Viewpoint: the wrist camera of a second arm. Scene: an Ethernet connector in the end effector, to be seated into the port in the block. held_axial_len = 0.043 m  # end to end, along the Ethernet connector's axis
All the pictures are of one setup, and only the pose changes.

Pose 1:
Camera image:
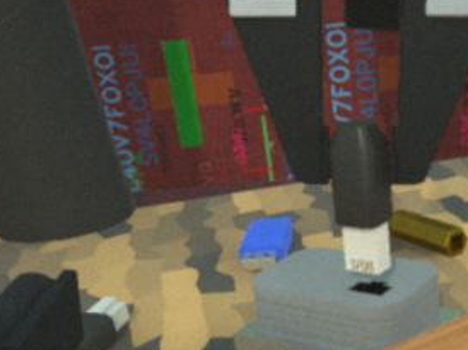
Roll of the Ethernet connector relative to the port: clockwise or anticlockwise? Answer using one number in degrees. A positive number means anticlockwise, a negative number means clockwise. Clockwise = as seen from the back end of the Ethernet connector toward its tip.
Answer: 0
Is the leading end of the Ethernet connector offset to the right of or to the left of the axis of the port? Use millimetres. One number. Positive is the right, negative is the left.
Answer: 0.0
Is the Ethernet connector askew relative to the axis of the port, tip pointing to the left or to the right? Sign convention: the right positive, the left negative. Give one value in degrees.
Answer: 0
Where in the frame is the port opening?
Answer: (370, 288)
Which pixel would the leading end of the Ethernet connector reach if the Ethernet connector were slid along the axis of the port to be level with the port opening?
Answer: (370, 288)
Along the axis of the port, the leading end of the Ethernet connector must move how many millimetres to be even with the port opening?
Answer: 6.5 mm

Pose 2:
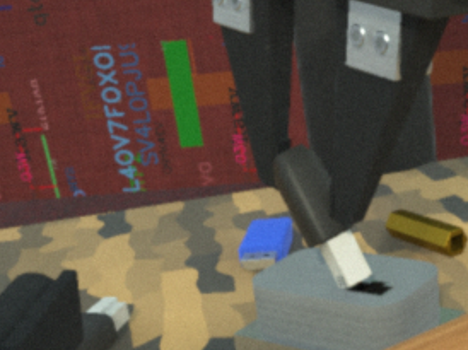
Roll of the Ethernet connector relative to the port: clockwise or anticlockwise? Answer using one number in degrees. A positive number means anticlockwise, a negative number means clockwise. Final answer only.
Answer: -35
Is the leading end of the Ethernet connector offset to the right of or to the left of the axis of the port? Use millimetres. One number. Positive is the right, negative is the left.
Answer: -4.5
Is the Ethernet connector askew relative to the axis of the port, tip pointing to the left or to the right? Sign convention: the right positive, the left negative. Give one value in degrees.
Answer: 22
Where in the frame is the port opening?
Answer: (370, 288)
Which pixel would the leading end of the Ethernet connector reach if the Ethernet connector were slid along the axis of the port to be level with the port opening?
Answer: (355, 292)
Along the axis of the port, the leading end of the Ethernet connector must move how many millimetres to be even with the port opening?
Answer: 3.1 mm
